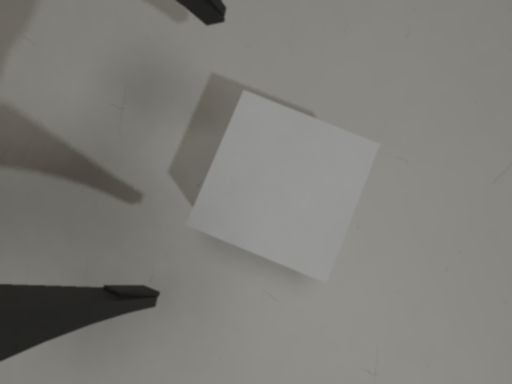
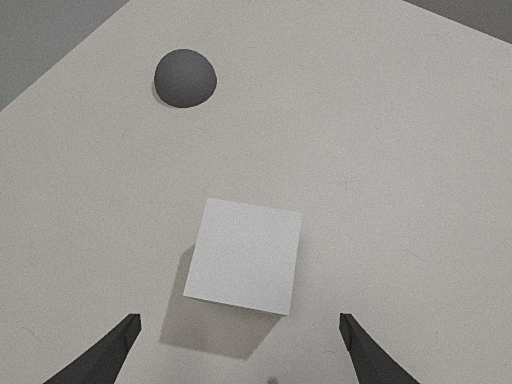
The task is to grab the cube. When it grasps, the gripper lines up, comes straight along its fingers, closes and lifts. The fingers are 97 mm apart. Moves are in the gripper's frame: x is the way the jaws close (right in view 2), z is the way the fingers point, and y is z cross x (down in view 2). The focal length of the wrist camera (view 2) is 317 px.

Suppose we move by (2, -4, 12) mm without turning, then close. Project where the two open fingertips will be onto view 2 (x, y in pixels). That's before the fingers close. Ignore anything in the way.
(152, 299) and (336, 299)

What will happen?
The fingers miss it, and close on air.
